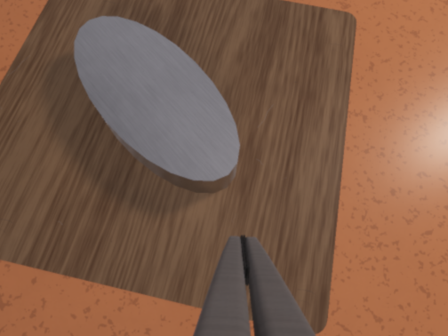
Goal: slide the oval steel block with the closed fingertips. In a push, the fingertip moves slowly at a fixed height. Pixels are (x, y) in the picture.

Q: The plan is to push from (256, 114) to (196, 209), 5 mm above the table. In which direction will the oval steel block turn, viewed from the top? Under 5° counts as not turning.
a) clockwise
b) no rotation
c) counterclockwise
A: a
